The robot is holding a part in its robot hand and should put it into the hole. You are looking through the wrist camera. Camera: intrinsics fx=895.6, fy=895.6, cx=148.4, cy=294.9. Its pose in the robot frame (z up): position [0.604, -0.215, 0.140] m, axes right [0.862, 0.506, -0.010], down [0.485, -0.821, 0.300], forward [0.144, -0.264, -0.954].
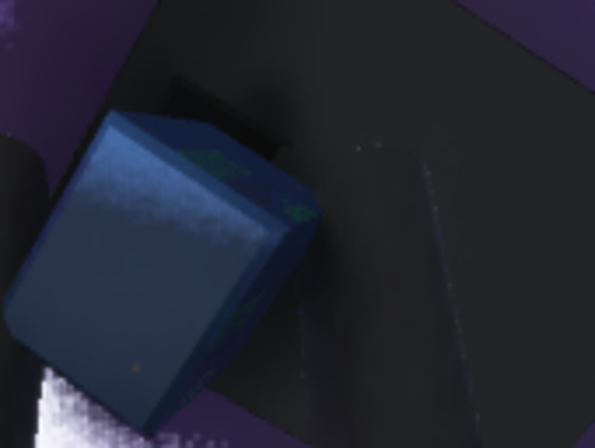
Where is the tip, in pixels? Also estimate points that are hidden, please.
[222, 243]
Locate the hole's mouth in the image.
[191, 180]
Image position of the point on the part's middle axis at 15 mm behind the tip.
[177, 260]
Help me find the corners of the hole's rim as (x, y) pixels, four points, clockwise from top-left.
[178, 84], [282, 147], [203, 271], [102, 213]
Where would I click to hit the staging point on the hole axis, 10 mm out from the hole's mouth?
[194, 196]
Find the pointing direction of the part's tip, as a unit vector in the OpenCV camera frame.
[0.31, -0.14, 0.94]
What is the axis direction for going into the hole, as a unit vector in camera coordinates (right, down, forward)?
[0.01, -0.30, 0.95]
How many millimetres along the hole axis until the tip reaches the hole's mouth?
Hard to tell from nearly end-on: probably 22 to 34 mm. A look from the side would help.
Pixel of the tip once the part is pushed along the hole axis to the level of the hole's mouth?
[207, 189]
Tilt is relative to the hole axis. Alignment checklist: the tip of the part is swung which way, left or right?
right
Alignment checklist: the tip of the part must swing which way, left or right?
left
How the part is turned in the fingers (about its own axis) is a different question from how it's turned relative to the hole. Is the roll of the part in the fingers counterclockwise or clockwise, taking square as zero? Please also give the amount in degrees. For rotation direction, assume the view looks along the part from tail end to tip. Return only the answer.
30° clockwise
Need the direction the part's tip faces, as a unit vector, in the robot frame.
[0.33, 0.03, -0.94]
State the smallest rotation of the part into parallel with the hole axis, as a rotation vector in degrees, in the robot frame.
[-2, 20, 0]
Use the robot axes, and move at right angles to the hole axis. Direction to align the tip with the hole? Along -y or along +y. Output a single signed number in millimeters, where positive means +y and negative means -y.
-0.1
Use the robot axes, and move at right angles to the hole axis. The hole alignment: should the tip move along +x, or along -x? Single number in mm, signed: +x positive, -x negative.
-2.3
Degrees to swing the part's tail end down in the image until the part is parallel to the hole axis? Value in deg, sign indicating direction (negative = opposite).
8
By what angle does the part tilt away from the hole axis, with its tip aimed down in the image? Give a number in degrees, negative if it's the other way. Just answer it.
8
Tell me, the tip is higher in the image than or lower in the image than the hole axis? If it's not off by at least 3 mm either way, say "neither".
neither
